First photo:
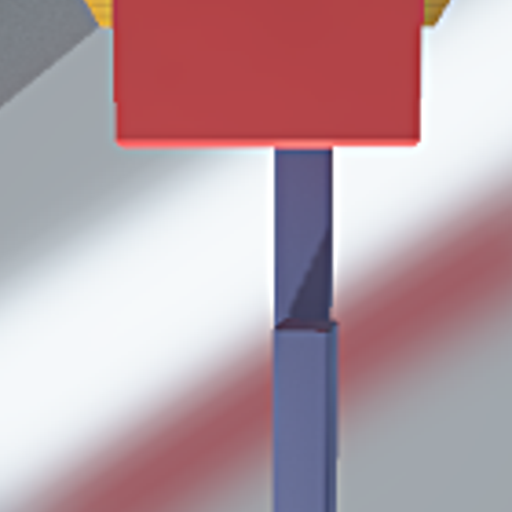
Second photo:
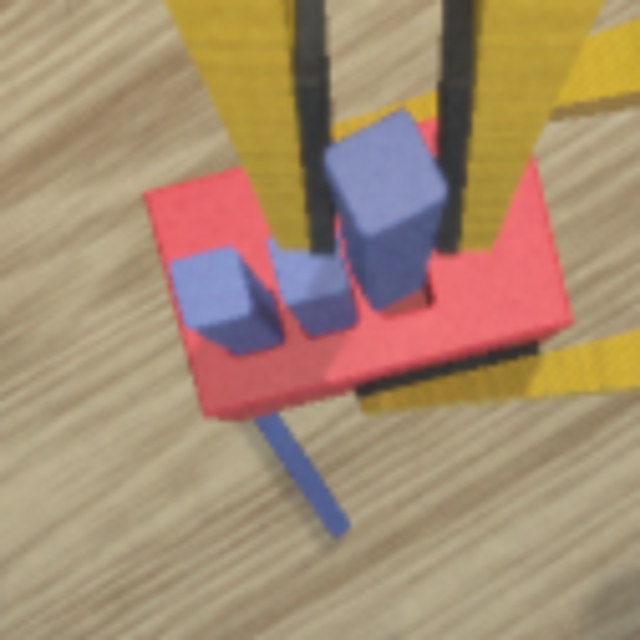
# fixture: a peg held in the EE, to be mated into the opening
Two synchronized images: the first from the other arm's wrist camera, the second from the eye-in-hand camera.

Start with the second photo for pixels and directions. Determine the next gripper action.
Roll the peg 13.0 deg clockwise, as seen from its back end. Shift the peg 2.5 mm right and 0.9 mm up in the image. Then guide it straight in.

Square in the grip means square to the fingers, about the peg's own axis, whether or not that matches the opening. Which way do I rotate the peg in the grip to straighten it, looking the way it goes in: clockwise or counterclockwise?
clockwise

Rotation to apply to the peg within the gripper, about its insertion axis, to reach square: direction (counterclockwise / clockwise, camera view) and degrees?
clockwise, 27.1°
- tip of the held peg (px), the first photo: (306,324)
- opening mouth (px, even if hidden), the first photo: (306,144)
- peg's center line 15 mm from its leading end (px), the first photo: (305,424)
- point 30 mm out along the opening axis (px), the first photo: (305,356)
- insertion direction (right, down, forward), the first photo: [0.00, -0.98, -0.19]
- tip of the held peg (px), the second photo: (385,273)
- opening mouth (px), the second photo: (401,284)
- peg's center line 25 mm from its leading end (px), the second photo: (385,252)
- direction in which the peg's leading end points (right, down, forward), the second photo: [-0.03, -0.13, 0.99]
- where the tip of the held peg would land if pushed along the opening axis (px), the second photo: (385,290)
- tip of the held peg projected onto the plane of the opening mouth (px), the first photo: (307,143)
